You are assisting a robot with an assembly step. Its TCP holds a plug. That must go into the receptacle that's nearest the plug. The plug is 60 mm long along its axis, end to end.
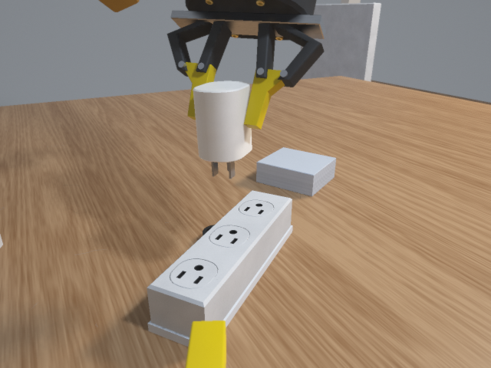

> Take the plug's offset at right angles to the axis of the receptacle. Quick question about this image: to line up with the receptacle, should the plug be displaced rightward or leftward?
It should be displaced rightward.
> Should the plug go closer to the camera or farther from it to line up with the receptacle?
Farther
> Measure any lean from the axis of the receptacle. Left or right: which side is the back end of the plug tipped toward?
Left
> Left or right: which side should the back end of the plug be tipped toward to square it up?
Right
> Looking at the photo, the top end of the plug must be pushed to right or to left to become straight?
right
